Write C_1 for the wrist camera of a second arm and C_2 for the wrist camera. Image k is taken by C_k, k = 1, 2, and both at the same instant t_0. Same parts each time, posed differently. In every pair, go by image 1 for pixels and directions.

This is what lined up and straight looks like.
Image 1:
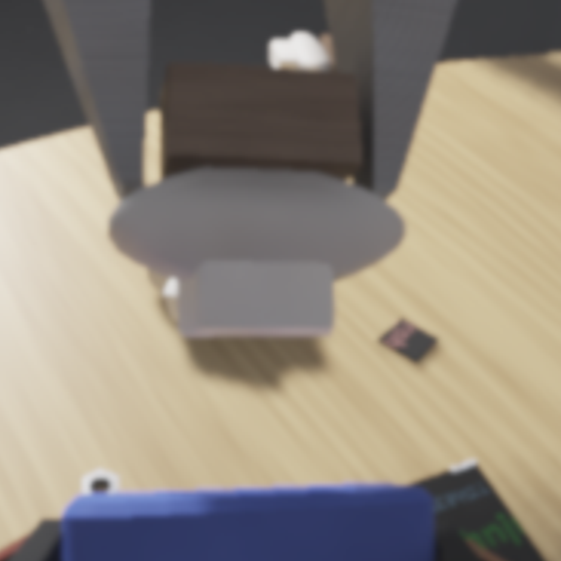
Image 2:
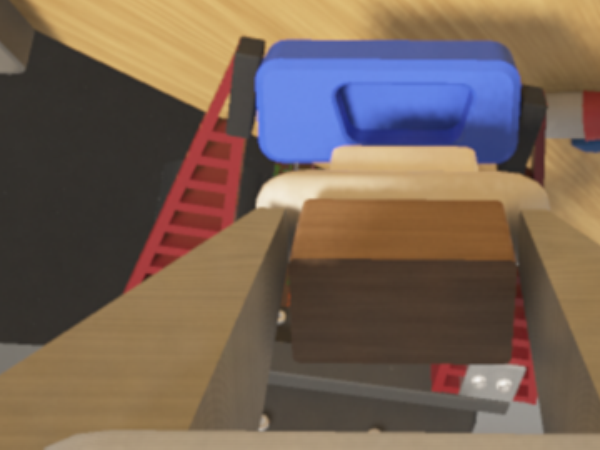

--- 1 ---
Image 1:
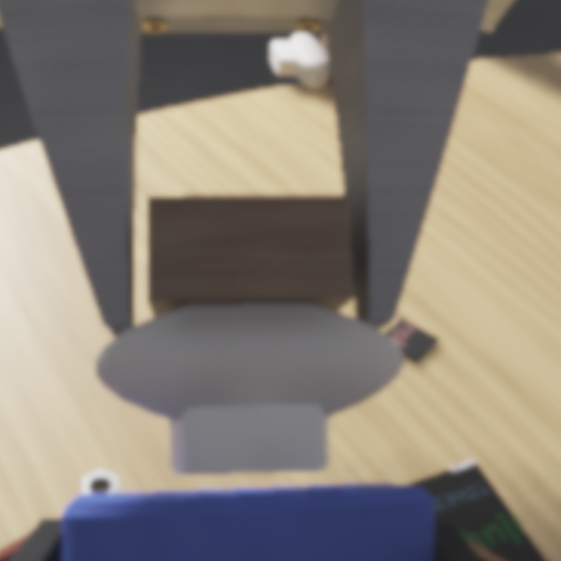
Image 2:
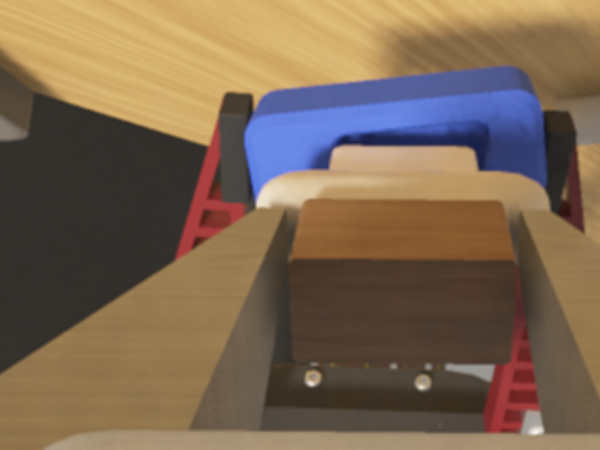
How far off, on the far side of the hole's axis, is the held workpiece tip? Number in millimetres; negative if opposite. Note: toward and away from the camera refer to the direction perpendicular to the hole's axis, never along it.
-0.2
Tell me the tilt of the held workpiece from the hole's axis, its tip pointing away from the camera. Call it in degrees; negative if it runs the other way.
0.0
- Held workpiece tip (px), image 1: [253, 472]
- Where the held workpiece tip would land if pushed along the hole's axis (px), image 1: [253, 491]
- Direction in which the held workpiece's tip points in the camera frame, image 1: [0.03, 1.00, 0.01]
